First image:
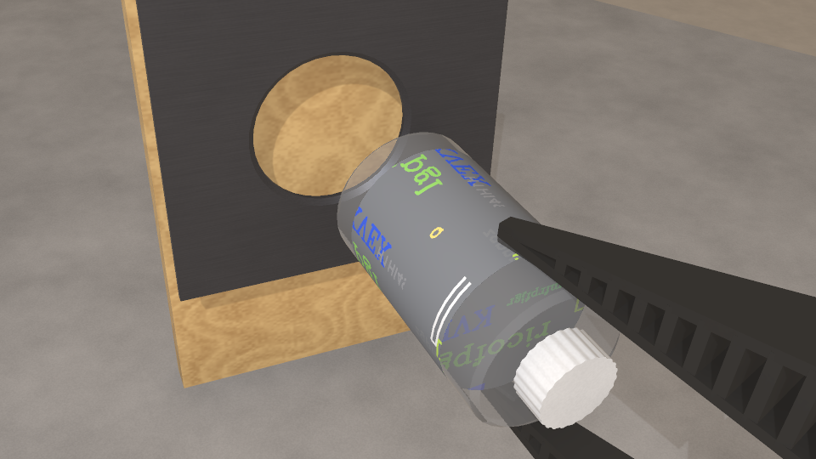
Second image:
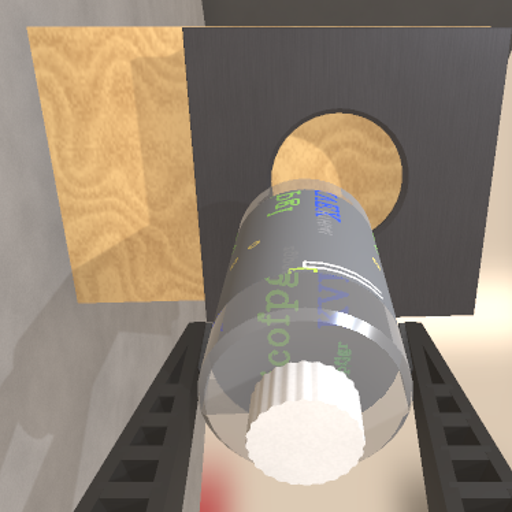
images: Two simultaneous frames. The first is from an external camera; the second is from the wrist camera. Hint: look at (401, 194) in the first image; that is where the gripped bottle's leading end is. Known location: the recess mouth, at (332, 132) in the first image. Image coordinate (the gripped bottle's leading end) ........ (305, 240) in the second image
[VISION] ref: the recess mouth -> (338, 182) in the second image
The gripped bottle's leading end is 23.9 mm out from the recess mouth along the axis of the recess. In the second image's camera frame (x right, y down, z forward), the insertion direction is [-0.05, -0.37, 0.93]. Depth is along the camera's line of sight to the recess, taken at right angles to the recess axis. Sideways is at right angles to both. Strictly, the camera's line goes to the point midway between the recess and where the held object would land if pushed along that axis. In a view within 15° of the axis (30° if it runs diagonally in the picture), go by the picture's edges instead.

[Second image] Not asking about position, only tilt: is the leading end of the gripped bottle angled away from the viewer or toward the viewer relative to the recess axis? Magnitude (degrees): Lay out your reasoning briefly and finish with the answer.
If it were straight, the gripped bottle would be seen about 21° from end-on
It's seen about 26° from end-on
Its tail end leans 26 - 21 = 5° away from the viewer, so its leading end points toward the viewer
Answer: Toward, 5°

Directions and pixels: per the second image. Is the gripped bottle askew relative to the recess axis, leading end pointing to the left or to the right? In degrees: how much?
Right, 4°

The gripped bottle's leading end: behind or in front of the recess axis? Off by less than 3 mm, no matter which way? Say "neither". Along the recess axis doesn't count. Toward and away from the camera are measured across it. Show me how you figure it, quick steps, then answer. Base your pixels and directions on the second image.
The second image: leading end at (305, 240), recess at (338, 182)
The first image: leading end at (401, 194), recess at (332, 132)
Let g be the gap along the axis, d the offset away from the second image's camera, and s the offset to the right in the second image
s ≈ -18.8 mm
In the second image it looks 14.8 mm out along the axis: 0.27 g + 0.95 d + 0.16 s = 14.8
In the first image it looks 30.9 mm out along the axis: 0.55 g + 0.21 d - 0.8 s = 30.9
Solving: g = 24.3 mm, d = 11.8 mm
Answer: Behind

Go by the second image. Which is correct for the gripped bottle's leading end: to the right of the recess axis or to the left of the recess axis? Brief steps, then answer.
Leading end at (305, 240), recess at (338, 182)
Gap along the axis ≈ 23.9 mm
Pushed straight in, it lands at (302, 220)
Its miss has a component of 44.6 px to the left
Scale that way ≈ 2.38 px/mm
Offset = 44.6 / 2.38 = 18.7 mm
Answer: Left
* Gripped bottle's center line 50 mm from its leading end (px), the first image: (479, 281)
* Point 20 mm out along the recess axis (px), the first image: (352, 159)
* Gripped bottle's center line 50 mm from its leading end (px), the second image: (305, 313)
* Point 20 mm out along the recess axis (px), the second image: (343, 194)
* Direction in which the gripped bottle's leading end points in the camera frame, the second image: [0.00, -0.46, 0.89]
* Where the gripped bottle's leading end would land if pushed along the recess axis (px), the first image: (376, 161)

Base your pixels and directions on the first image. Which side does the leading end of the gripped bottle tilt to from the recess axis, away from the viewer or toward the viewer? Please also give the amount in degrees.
Toward, 5°
